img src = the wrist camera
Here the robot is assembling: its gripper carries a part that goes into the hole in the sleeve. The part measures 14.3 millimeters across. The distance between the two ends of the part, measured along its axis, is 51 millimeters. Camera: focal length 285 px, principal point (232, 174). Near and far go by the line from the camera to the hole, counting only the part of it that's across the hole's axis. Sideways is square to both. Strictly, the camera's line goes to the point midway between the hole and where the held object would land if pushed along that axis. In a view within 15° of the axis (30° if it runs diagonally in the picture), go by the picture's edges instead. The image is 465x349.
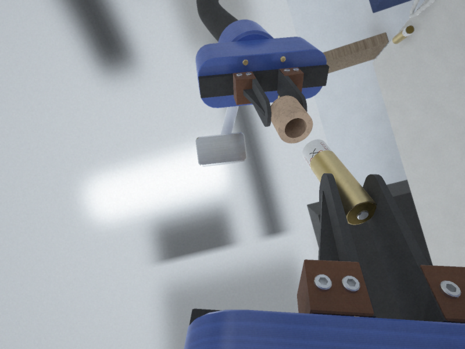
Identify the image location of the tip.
(314, 150)

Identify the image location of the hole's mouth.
(295, 128)

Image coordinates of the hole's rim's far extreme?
(300, 135)

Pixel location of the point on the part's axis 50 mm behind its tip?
(361, 213)

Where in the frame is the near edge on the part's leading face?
(308, 141)

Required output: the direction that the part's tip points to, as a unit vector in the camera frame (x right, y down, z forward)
[-0.19, -0.61, 0.77]

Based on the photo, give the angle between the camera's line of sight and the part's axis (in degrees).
43°

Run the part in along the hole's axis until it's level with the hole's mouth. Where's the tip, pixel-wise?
(294, 120)

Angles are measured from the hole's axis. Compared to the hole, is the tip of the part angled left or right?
Left.

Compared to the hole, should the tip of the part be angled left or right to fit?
Right.

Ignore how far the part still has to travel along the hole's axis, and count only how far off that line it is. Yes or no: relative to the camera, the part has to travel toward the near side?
No
